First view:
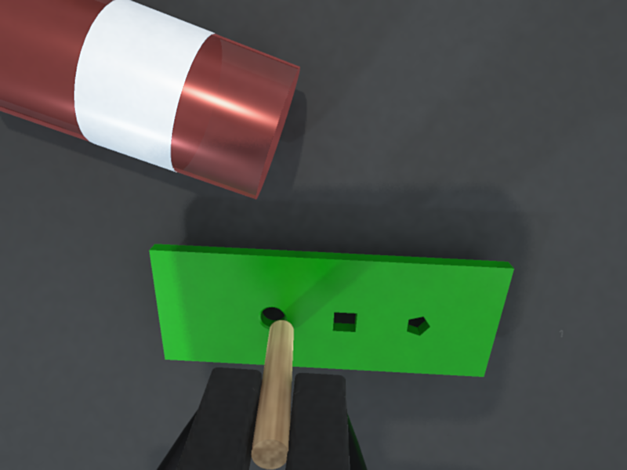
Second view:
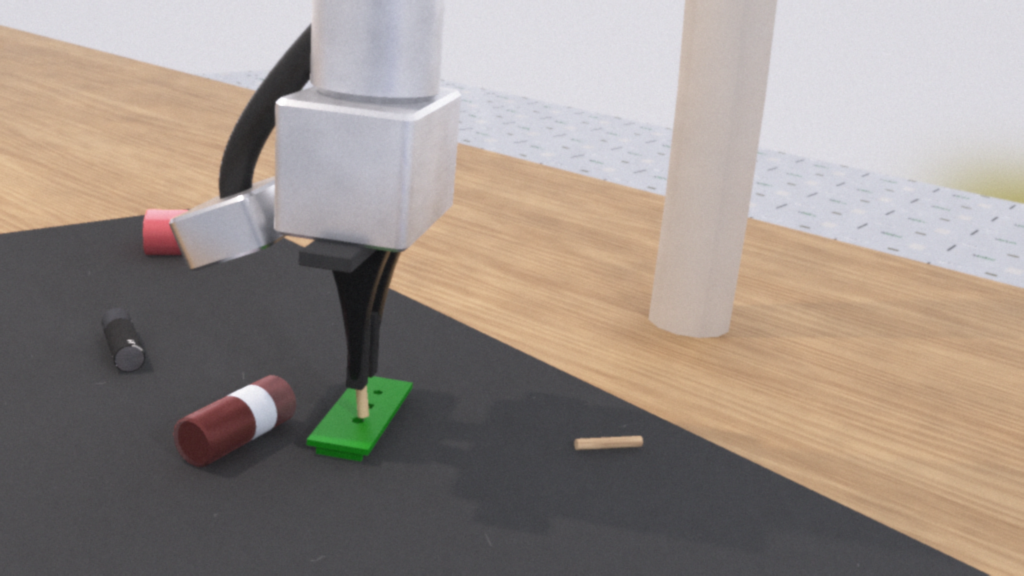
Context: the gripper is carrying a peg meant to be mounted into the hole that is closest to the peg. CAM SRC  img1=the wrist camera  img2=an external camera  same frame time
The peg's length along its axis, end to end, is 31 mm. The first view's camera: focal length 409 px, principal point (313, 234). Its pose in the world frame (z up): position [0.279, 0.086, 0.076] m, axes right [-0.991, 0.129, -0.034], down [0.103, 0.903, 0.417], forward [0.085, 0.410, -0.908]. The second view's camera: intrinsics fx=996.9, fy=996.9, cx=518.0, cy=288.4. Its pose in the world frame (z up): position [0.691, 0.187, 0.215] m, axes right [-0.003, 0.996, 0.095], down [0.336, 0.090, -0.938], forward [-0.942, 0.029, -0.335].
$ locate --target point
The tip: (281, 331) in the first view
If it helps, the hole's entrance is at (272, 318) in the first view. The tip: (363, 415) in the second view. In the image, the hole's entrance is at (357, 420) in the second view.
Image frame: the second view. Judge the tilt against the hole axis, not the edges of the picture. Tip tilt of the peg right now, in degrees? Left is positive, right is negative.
-6.6°
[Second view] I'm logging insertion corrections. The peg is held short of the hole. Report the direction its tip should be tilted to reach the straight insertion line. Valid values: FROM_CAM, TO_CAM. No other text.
FROM_CAM
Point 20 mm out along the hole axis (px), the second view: (359, 379)
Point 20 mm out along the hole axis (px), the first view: (256, 393)
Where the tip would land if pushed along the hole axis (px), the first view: (282, 326)
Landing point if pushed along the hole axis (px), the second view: (363, 418)
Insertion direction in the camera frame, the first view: [0.03, -0.42, 0.91]
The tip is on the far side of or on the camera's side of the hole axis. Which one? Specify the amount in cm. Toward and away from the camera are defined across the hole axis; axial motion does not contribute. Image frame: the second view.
Far side, 0.1 cm
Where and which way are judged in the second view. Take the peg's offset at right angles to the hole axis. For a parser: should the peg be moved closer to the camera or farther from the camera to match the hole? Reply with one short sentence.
It should be moved closer to the camera.
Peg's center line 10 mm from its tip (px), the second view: (361, 394)
